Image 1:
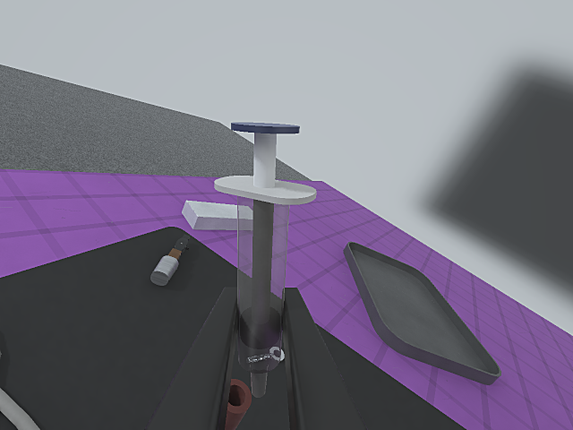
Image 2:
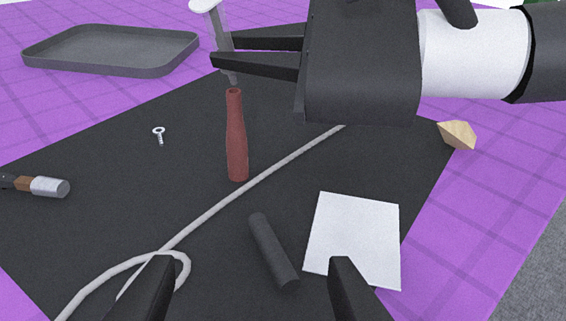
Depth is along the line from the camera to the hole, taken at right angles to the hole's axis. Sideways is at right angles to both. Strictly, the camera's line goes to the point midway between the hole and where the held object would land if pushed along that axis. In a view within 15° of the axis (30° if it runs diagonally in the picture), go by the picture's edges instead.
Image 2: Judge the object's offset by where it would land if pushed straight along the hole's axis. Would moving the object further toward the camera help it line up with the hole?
Yes

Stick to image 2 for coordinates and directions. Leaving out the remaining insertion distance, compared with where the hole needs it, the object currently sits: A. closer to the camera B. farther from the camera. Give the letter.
B

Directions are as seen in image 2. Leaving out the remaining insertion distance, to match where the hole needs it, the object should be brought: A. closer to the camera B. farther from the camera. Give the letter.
A

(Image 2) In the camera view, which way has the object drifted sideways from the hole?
To the right

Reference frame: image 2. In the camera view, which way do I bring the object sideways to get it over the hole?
To the left

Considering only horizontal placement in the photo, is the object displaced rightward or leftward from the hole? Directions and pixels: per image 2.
It's displaced rightward.

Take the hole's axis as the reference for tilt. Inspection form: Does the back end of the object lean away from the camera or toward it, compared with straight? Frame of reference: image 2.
The back end leans 20.3° toward the camera.

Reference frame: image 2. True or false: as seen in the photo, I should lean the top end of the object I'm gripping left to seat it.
False

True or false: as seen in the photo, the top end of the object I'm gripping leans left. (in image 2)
True
